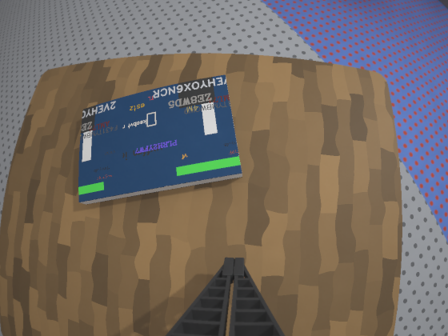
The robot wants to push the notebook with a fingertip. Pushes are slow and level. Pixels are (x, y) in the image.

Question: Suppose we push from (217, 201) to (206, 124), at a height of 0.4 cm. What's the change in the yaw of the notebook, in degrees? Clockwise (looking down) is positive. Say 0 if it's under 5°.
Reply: -27
